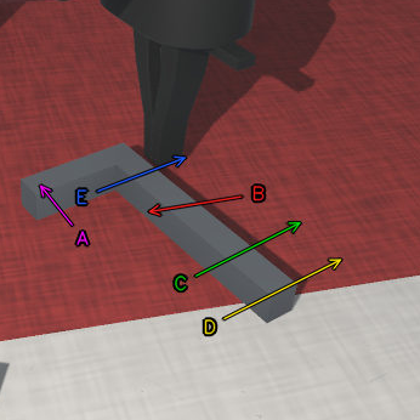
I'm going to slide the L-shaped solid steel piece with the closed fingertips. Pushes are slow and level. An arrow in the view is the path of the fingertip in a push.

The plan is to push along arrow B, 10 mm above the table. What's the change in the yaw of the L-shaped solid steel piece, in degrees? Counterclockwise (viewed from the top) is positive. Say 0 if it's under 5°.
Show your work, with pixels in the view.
The push goes from [241, 196] to [149, 211].
In the view, it goes mostly left.
The center of mass is at [155, 213].
The push's line passes through the center of mass.
Pushing left, through the center of mass, slides it with almost no turn.
Answer: 0
